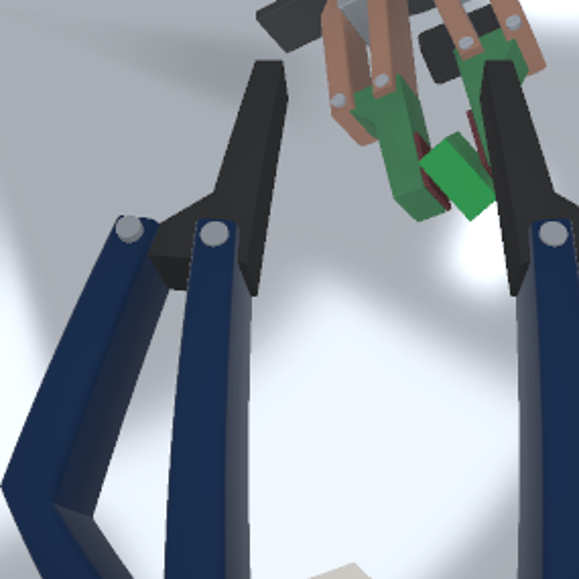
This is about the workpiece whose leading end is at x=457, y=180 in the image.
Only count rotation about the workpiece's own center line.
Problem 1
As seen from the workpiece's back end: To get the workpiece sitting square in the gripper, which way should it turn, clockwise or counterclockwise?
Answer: Counterclockwise
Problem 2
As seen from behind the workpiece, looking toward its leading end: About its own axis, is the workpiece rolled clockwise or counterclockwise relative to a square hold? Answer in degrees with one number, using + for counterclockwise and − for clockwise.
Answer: -20
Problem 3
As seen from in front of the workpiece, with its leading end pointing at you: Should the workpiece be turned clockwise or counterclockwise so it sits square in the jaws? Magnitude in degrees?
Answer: 20° clockwise
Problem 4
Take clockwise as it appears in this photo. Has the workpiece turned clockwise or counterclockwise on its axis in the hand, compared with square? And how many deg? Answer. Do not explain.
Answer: 20° counterclockwise
